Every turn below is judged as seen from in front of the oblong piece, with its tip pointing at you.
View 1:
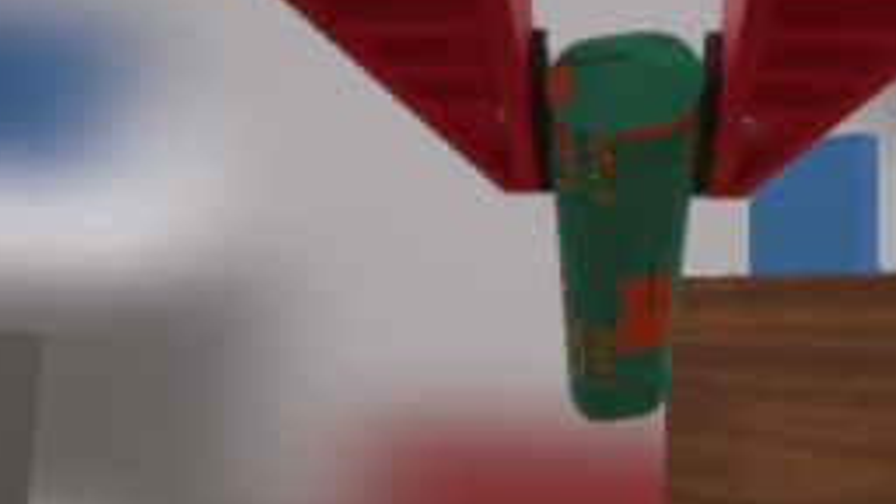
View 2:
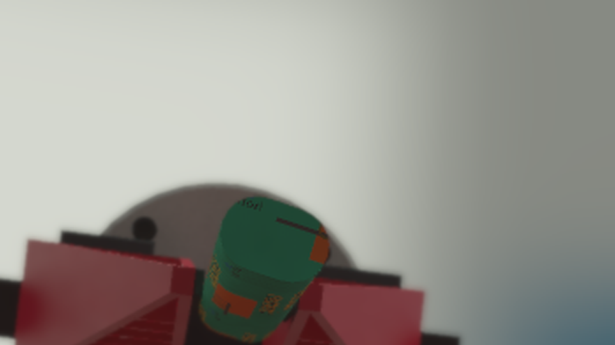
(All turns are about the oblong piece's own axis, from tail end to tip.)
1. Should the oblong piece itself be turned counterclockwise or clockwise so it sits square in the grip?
counterclockwise
